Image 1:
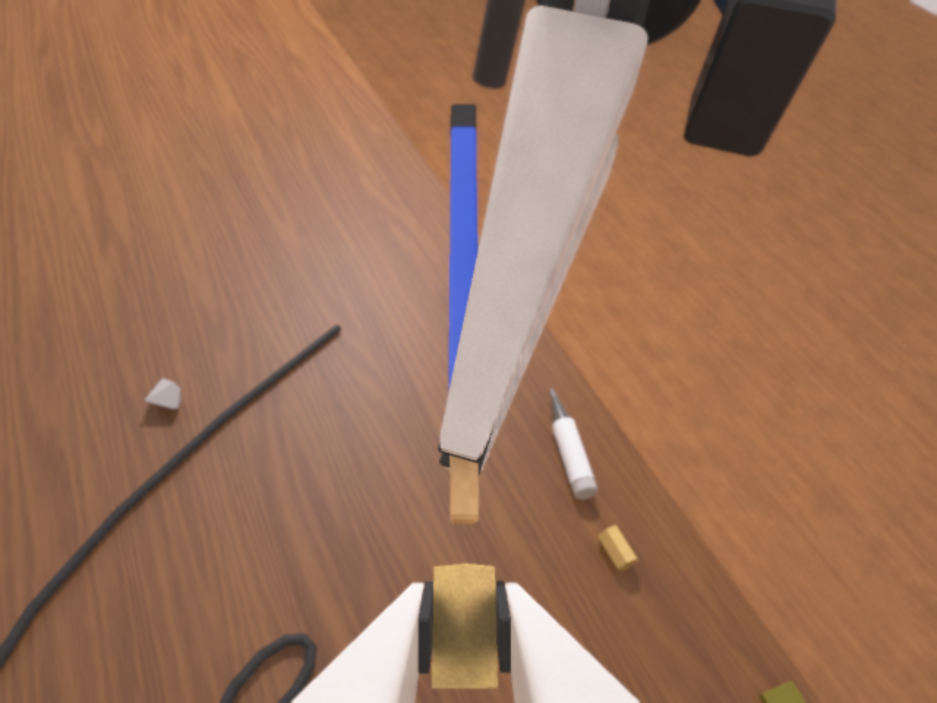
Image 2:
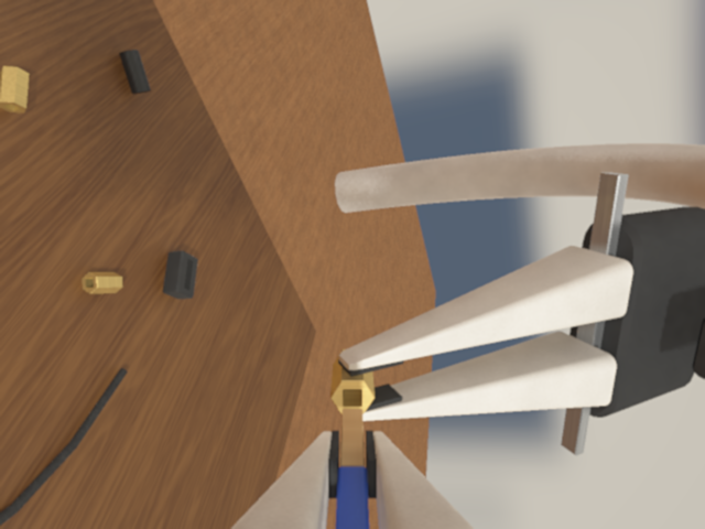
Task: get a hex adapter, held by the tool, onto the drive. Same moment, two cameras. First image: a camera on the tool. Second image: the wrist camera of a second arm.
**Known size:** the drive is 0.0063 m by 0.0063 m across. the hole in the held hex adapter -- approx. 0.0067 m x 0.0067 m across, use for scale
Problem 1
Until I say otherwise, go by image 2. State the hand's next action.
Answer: It's lined up and straight, so guide it straight on.
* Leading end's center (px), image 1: (464, 569)
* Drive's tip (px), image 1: (464, 521)
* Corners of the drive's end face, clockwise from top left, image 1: (452, 518), (476, 518), (475, 524), (452, 524)
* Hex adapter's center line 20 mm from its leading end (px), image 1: (464, 671)
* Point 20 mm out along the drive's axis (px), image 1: (464, 617)
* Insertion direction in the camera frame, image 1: [0.00, -0.89, 0.45]
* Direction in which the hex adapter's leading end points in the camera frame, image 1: [0.00, -0.89, 0.45]
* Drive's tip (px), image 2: (352, 416)
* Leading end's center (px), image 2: (352, 398)
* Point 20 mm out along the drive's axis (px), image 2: (352, 382)
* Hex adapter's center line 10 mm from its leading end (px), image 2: (352, 382)
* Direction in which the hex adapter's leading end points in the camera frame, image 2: [0.00, 0.29, -0.96]
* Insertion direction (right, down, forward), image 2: [0.00, 0.29, -0.96]
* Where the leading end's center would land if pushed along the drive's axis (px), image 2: (352, 416)
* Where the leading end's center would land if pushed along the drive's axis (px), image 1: (464, 521)
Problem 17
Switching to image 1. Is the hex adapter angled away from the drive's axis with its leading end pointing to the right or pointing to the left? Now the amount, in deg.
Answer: 0°
